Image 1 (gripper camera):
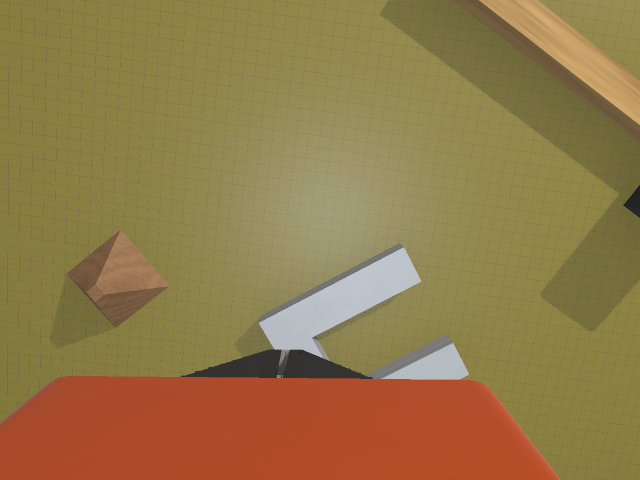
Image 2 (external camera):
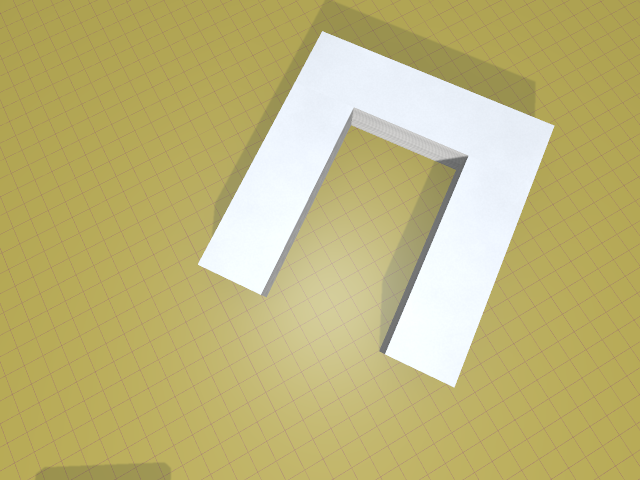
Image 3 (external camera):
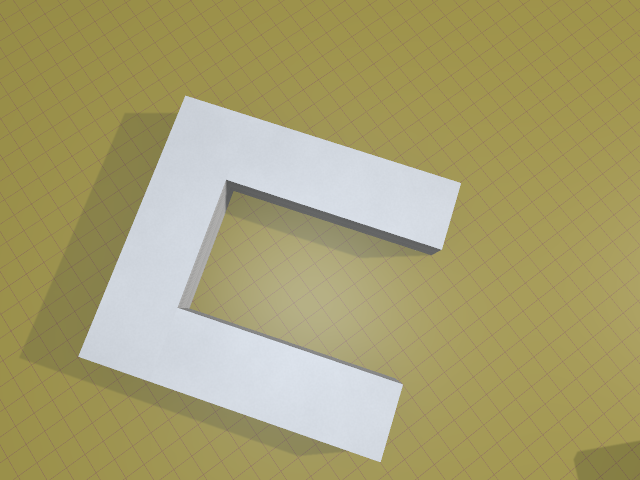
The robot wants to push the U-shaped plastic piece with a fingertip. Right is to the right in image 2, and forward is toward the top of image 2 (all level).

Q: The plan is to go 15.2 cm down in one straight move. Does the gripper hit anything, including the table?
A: No.
